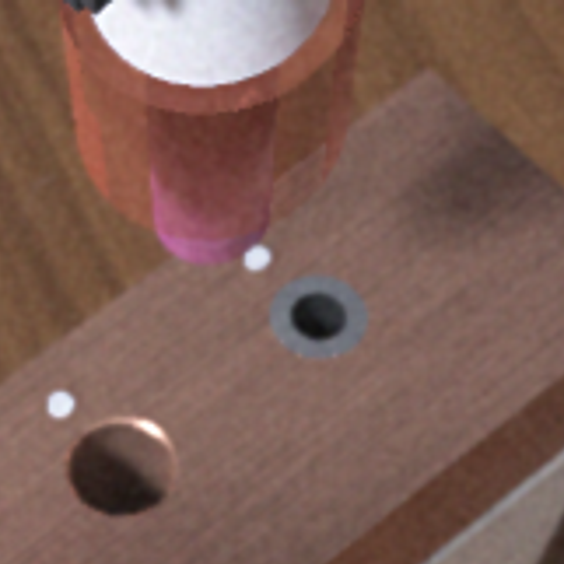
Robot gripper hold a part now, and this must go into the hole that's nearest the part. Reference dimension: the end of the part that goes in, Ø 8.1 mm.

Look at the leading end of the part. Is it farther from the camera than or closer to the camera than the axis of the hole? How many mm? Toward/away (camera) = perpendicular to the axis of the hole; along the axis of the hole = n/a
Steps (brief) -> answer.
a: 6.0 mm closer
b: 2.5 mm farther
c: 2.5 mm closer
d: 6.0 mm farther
Tip at (212, 212), hole at (121, 466)
Gap along the axis ≈ 23.9 mm
Pushed straight in, it lands at (181, 408)
Its miss has a component of 65.2 px farther from the camera
Scale that way ≈ 10.95 px/mm
Offset = 65.2 / 10.95 = 6.0 mm
Answer: d
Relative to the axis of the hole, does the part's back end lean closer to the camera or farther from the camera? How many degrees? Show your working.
If it were straight, the part would be seen about 39° from end-on
It's seen about 27° from end-on
Its back end leans 39 - 27 = 12° closer to the camera, so its tip points farther from the camera
Answer: 12° closer
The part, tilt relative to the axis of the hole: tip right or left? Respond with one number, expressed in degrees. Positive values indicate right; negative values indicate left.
5
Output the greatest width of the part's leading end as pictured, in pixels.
114
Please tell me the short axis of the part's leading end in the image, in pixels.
104
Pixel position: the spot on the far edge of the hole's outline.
(127, 421)
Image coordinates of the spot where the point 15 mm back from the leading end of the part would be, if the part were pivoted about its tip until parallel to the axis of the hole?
(237, 51)
